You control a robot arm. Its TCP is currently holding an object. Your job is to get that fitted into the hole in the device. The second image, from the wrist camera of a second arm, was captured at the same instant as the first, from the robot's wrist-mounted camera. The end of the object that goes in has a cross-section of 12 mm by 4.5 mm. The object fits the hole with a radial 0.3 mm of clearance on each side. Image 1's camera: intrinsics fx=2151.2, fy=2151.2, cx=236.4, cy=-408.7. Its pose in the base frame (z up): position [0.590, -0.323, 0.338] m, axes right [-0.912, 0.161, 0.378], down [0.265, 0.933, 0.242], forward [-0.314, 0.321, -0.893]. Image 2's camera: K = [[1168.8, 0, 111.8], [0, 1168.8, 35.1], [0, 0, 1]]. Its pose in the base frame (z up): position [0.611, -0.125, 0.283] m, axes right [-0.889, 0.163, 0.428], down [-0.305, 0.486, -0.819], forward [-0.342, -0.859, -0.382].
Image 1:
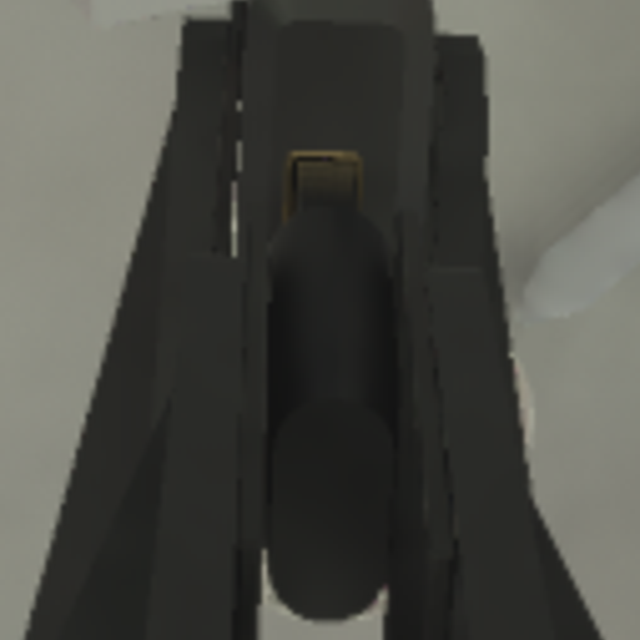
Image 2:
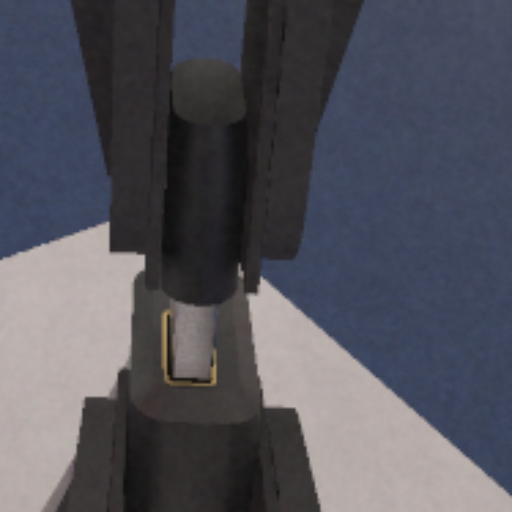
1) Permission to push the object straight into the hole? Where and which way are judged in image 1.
Yes. It's lined up and straight, so slide it straight in.

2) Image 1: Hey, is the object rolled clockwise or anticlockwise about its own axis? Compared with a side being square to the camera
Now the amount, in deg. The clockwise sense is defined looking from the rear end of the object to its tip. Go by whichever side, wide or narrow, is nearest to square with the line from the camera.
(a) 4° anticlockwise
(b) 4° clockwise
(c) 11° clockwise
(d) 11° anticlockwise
b
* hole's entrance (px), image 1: (320, 230)
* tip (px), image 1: (323, 231)
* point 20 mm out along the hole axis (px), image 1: (324, 384)
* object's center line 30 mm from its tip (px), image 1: (329, 479)
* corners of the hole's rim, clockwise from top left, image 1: (291, 155), (357, 158), (349, 305), (284, 302)
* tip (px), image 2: (190, 345)
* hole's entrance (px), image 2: (188, 346)
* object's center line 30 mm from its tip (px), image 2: (206, 117)
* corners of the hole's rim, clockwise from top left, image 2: (166, 312), (208, 314), (213, 383), (167, 381)
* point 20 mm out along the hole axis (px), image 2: (198, 199)
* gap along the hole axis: 0.2 mm
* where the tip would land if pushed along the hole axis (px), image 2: (190, 346)
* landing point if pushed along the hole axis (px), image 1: (323, 230)

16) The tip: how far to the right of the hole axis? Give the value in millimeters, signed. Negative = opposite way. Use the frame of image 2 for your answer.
0.2

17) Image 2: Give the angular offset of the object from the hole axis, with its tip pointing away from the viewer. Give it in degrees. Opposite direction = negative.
0
